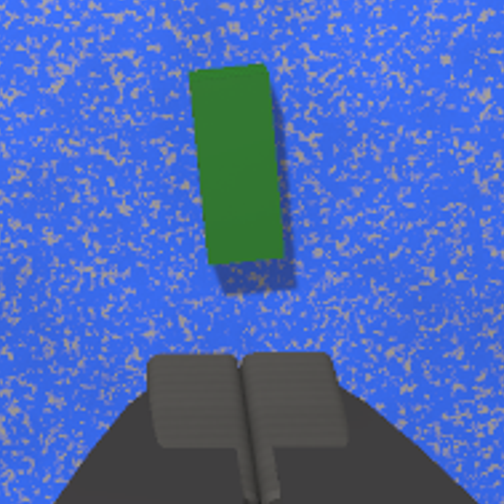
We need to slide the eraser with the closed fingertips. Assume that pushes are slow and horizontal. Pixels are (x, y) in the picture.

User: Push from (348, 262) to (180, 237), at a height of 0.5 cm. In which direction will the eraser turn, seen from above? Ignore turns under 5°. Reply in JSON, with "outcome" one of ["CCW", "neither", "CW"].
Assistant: {"outcome": "CW"}
